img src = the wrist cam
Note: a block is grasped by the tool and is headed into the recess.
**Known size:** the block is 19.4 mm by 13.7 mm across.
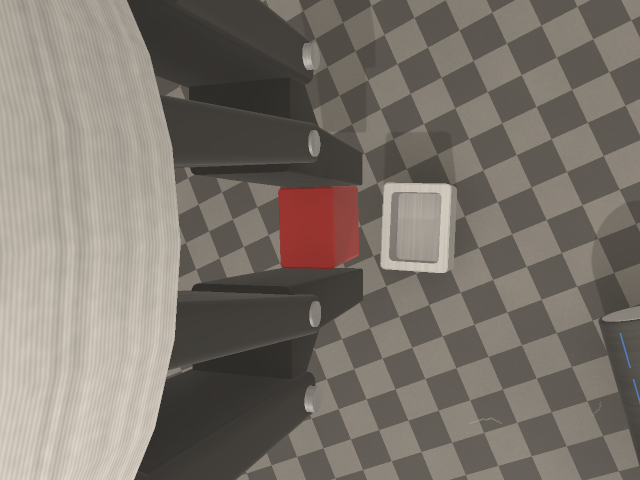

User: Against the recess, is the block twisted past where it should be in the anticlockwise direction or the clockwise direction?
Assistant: anticlockwise
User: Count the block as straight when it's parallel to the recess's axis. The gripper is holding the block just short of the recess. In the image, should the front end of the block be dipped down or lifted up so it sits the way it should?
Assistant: down
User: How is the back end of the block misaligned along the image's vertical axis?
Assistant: Tilted down
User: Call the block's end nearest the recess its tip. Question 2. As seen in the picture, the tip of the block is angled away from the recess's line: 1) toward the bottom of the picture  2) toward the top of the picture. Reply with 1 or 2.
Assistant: 2
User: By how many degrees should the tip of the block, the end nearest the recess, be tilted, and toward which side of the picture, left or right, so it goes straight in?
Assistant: 3.2° to the right
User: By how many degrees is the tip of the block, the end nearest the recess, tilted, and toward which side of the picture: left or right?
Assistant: 3.2° to the left
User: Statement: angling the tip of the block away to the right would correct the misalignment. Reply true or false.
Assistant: true
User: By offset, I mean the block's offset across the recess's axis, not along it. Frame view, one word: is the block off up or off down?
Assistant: up
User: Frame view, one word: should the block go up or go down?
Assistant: down
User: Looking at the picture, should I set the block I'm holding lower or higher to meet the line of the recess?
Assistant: lower
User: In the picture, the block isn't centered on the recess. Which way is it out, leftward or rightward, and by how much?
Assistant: Leftward, 19.0 mm
